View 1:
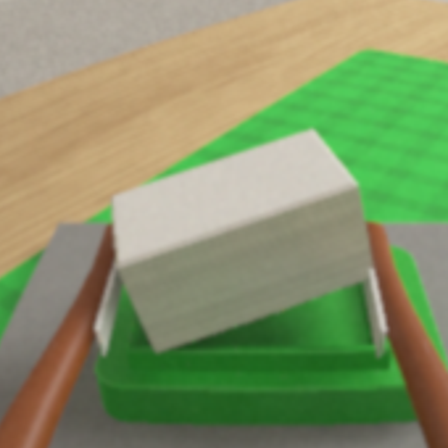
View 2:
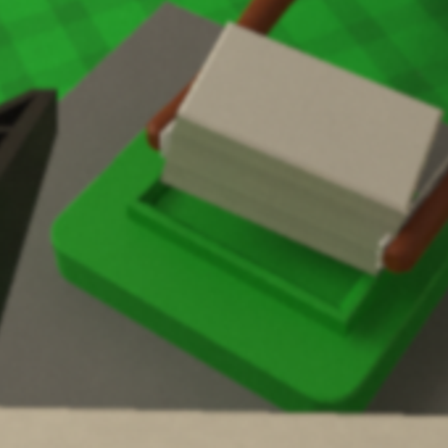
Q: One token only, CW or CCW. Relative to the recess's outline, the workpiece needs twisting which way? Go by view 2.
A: CW

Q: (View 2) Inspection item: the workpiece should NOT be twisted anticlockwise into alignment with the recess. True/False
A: True

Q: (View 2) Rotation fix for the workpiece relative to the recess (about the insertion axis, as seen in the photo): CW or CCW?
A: CW

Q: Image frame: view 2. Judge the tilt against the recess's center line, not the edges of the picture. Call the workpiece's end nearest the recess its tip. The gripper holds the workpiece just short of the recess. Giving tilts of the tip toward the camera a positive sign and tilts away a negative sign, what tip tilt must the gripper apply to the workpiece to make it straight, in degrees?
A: +5°

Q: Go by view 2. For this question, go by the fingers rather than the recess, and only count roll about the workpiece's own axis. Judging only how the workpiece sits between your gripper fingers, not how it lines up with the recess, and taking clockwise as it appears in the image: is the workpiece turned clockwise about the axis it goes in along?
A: No

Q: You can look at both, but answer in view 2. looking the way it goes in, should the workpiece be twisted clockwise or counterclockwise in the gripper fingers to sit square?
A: clockwise

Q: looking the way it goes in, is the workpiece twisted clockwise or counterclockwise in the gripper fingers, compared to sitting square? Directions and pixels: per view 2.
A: counterclockwise

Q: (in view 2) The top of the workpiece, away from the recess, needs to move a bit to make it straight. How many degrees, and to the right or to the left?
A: 13° to the left

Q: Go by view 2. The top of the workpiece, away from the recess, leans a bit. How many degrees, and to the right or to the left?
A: 13° to the right

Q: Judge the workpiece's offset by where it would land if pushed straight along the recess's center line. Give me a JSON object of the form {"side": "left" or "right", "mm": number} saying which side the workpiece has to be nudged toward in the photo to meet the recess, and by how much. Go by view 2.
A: {"side": "left", "mm": 2.5}

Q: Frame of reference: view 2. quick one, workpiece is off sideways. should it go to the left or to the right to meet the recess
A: to the left
